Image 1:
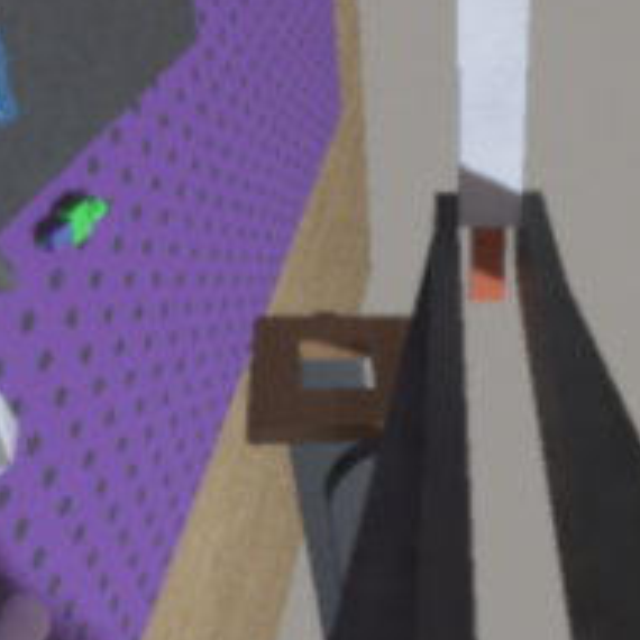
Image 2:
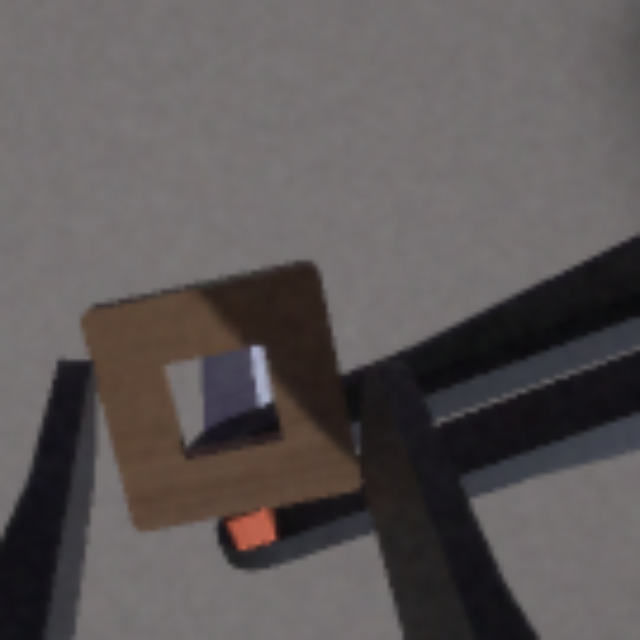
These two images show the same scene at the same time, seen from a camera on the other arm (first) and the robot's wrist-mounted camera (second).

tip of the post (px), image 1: (486, 294)
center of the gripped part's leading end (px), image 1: (337, 363)
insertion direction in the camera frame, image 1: [0.00, -0.89, -0.45]
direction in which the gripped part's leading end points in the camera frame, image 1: [0.12, -0.89, -0.44]
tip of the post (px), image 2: (250, 530)
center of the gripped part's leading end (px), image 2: (223, 393)
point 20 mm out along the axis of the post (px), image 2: (257, 601)
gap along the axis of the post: 0.0118 m
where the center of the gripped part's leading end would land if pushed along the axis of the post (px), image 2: (221, 362)
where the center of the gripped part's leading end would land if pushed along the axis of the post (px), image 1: (333, 314)
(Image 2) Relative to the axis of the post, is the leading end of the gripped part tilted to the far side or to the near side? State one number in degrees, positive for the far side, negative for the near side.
7
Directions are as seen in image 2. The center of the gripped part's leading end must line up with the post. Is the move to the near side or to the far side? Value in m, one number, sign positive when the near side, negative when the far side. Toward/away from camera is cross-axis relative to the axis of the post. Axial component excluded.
-0.0301
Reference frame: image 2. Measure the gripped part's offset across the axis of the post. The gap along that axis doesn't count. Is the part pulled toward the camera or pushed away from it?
pulled
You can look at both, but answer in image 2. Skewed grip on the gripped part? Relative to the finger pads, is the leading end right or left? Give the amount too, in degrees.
Can't tell exactly from this view: somewhere between 26° left and 10° right. A closer look or another angle would help.
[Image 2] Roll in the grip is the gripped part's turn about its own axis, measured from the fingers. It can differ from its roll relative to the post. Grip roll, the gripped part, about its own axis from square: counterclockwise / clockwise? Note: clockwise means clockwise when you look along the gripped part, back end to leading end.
counterclockwise
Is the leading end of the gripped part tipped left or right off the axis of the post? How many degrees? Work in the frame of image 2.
2° right
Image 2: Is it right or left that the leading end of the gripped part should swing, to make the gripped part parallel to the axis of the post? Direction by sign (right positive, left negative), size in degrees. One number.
-2
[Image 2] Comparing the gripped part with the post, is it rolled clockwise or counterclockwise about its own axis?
clockwise
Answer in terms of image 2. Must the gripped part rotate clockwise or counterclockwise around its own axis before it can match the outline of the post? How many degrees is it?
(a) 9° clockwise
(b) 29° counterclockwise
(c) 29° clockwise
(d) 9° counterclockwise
d
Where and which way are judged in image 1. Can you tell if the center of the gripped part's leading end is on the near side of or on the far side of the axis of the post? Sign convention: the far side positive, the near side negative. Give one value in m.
-0.0048
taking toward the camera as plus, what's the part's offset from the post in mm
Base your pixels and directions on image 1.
+4.8 mm
